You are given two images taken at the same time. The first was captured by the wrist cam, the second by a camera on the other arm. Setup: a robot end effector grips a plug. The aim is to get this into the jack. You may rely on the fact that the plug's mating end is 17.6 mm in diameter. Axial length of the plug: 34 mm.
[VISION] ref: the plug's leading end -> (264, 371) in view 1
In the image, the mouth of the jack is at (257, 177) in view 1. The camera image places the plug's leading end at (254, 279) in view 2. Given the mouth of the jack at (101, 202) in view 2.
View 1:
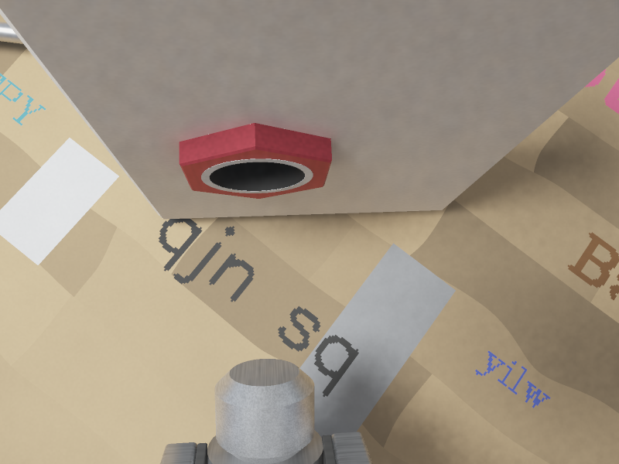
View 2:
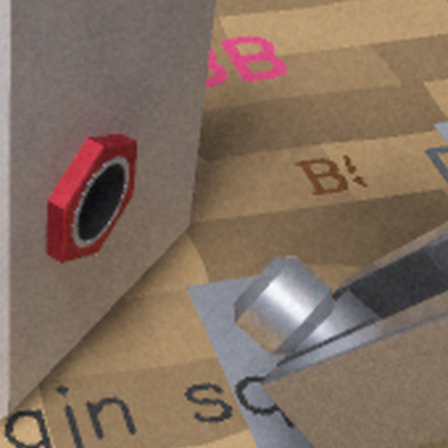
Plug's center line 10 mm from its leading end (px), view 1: (265, 424)
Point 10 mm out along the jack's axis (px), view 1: (259, 228)
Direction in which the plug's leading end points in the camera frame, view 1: [0.00, -0.99, -0.15]
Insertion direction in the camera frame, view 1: [-0.05, -0.98, 0.21]
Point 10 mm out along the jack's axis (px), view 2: (141, 222)
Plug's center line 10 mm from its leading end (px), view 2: (295, 315)
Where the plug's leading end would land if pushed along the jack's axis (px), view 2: (101, 201)
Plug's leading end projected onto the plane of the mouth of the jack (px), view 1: (258, 177)

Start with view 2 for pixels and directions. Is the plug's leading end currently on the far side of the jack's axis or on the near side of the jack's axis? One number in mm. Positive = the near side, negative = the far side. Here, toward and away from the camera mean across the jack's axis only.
0.0

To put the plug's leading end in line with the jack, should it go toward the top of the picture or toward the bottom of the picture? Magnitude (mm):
0.2 mm down

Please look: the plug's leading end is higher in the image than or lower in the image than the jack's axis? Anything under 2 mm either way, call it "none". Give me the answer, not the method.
none

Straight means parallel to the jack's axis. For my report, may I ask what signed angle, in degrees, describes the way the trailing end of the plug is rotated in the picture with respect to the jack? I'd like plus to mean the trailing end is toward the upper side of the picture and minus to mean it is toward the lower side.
-15°

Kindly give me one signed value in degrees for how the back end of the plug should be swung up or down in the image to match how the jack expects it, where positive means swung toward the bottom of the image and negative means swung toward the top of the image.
-15°

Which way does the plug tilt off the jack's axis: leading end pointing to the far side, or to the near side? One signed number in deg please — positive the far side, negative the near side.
-15
